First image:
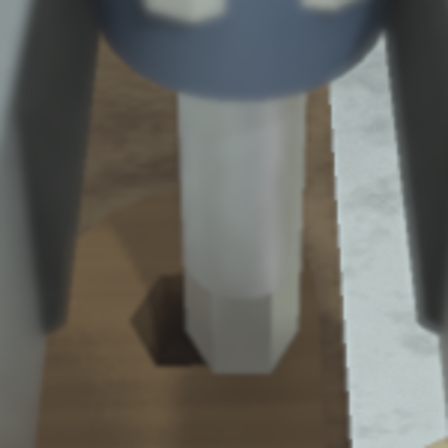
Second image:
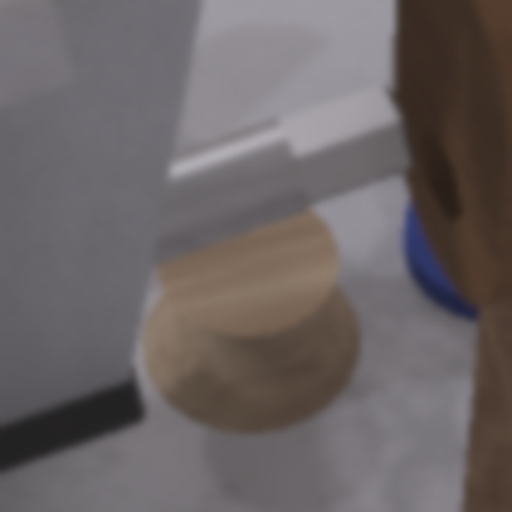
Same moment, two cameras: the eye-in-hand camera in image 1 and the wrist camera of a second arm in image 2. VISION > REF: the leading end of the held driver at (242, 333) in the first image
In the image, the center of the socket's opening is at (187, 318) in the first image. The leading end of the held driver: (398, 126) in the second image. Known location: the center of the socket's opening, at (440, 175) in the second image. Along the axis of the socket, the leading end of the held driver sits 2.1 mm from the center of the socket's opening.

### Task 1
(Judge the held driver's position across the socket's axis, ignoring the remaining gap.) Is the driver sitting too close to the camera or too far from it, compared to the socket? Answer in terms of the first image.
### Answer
Too close

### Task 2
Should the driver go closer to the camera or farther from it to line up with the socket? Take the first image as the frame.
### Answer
Farther

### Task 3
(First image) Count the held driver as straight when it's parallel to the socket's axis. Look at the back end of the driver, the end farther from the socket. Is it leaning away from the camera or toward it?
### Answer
Away

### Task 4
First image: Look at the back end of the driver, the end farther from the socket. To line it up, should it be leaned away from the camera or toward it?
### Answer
Toward it
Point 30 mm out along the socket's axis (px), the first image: (155, 70)
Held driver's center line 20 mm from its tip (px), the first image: (242, 156)
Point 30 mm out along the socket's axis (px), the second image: (117, 288)
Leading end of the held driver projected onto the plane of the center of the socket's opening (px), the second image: (420, 118)
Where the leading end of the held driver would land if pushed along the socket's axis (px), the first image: (243, 348)

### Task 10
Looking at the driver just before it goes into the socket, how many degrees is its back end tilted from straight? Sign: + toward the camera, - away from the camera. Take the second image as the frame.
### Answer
-5°

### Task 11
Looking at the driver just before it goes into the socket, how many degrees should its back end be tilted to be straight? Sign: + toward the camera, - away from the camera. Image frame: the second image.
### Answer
+5°
